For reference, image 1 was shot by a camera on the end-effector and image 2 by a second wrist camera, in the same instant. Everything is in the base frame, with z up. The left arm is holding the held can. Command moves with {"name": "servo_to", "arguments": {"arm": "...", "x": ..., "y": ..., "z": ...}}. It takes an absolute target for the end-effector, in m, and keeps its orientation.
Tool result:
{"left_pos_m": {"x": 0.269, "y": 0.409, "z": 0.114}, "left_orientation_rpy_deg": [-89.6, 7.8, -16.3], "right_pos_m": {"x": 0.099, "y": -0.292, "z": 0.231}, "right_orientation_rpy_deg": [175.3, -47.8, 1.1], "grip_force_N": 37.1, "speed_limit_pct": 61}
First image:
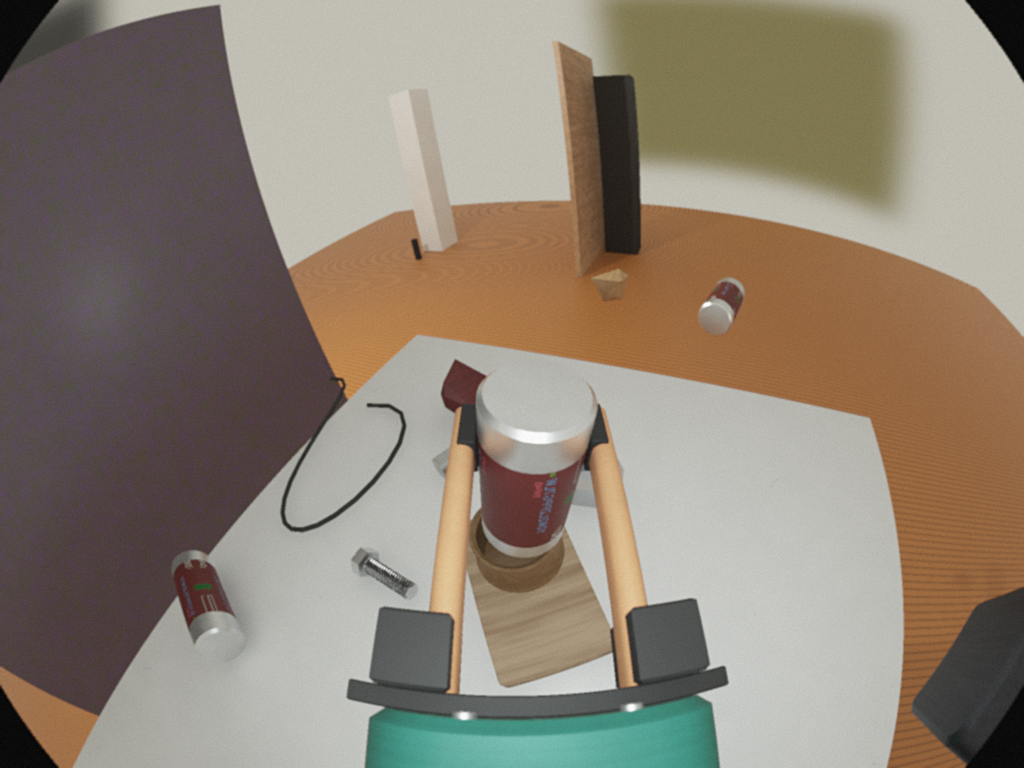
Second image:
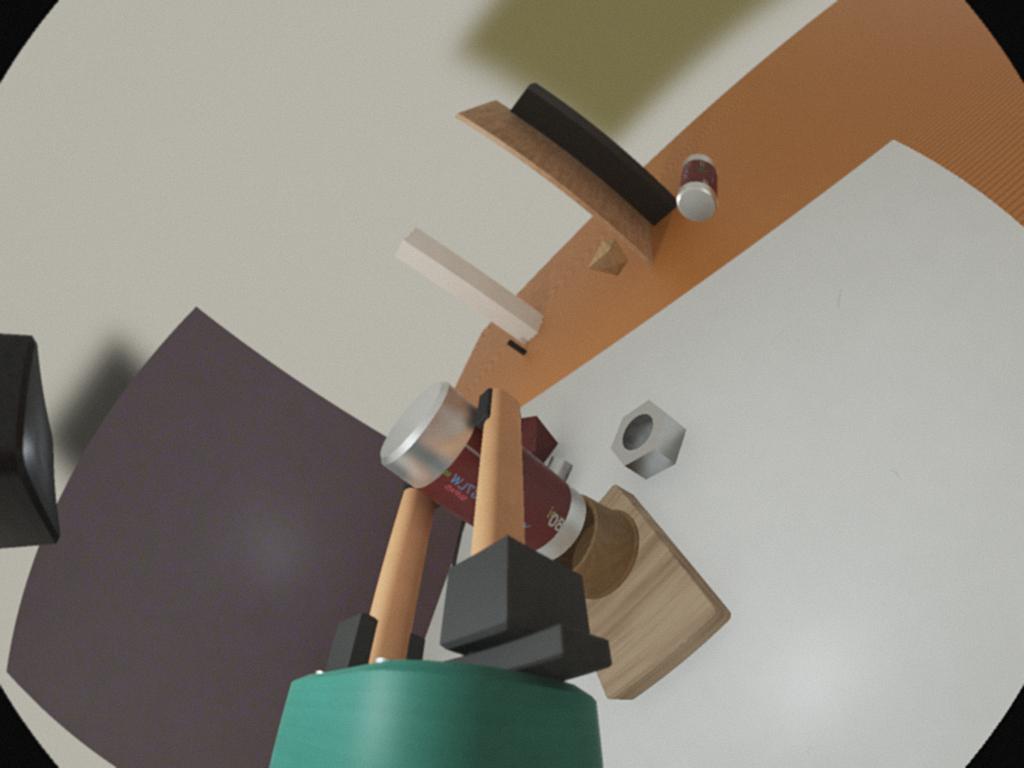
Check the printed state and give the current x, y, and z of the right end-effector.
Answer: {"x": 0.099, "y": -0.292, "z": 0.231}
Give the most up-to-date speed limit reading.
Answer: 61%
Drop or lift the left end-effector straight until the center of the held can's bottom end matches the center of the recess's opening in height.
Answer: {"name": "servo_to", "arguments": {"arm": "left", "x": 0.269, "y": 0.409, "z": 0.103}}
